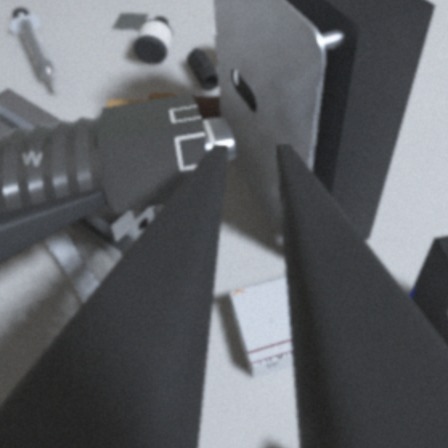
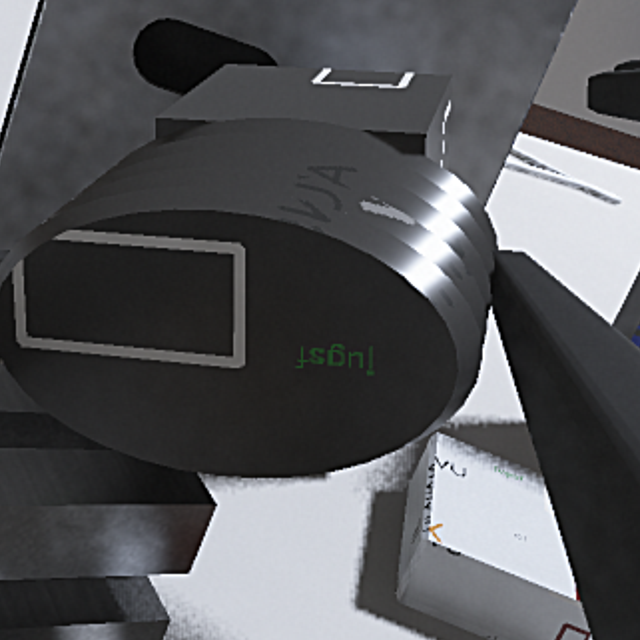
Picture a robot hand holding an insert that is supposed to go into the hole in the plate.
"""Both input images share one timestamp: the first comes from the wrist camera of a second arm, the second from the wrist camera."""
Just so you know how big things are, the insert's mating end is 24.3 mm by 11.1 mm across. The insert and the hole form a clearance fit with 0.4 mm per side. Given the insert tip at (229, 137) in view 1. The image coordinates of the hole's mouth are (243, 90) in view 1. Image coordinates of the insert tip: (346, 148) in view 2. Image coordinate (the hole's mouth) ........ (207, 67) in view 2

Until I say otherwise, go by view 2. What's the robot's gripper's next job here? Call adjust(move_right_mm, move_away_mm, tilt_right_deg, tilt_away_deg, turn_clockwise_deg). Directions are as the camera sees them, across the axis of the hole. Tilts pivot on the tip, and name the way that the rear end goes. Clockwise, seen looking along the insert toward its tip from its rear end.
adjust(-21.7, -8.8, 13, 5, 20)
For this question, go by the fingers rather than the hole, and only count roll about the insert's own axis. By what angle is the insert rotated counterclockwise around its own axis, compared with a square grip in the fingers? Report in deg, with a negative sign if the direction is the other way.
-0.5
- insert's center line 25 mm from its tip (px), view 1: (164, 148)
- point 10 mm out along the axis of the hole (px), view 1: (222, 97)
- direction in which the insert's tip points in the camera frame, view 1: [0.97, -0.17, 0.17]
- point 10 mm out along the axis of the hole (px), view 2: (204, 84)
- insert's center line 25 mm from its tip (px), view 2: (317, 193)
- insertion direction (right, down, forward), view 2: [0.00, -0.38, 0.92]
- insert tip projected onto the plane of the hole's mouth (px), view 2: (340, 115)
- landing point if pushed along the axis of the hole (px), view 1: (269, 123)
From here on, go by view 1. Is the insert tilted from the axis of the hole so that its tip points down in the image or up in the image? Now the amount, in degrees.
8.8 degrees down
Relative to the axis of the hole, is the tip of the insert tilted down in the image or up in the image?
down
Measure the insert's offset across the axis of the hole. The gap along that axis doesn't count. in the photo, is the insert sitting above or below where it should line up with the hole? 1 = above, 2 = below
2
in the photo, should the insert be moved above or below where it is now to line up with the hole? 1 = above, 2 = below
1
